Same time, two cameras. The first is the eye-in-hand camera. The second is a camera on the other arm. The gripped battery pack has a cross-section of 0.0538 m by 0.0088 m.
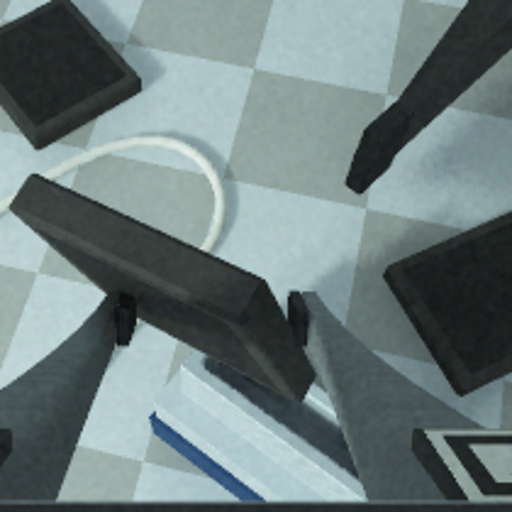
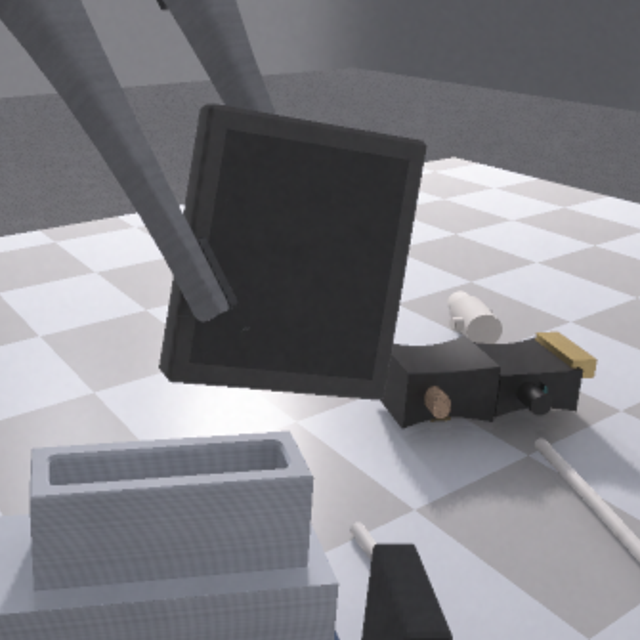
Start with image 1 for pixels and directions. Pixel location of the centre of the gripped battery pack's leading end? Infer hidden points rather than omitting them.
[216, 341]
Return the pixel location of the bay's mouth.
[294, 408]
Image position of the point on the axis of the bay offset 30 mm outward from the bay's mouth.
[309, 373]
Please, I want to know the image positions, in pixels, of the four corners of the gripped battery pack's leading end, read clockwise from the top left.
[143, 289], [312, 375], [299, 399], [130, 310]
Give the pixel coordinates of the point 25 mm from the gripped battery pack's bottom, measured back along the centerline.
[187, 308]
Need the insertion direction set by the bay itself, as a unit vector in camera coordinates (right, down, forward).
[-0.01, 0.42, 0.91]
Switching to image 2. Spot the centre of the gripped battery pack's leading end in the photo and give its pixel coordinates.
[272, 387]
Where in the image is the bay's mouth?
[168, 461]
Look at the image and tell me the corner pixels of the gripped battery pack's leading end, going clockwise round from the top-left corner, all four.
[162, 373], [364, 391], [378, 400], [169, 382]
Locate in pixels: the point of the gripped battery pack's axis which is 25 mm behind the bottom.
[289, 281]
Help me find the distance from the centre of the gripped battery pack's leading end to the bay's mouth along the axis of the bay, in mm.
16.3
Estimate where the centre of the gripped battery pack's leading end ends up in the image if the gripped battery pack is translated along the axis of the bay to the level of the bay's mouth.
[269, 448]
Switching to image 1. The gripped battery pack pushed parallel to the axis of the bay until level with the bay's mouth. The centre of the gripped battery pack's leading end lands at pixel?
[215, 362]
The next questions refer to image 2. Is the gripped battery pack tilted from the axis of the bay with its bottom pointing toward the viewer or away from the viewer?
toward
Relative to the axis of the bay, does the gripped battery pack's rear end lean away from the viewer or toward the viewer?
away
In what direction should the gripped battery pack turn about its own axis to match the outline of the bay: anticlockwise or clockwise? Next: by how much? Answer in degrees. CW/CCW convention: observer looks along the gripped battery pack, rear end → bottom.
6 degrees clockwise
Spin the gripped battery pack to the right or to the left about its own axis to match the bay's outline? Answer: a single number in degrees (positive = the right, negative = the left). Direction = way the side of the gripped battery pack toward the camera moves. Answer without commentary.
-6
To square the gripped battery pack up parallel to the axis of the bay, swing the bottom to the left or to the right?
right
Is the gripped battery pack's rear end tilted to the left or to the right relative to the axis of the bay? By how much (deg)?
7 degrees right
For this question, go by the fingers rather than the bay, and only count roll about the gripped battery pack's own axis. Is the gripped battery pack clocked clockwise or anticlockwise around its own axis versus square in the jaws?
clockwise
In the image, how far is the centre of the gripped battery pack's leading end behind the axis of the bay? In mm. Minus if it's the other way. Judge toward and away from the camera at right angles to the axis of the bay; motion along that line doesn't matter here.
7.7
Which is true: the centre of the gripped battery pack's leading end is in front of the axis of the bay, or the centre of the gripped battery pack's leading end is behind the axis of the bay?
behind
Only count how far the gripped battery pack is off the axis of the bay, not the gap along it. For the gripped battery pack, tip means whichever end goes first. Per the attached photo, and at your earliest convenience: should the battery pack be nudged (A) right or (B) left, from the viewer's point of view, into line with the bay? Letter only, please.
B
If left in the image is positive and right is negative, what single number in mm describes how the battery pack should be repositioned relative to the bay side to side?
+23.4 mm
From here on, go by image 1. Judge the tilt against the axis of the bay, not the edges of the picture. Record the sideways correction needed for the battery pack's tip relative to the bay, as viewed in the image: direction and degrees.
Left, 15°
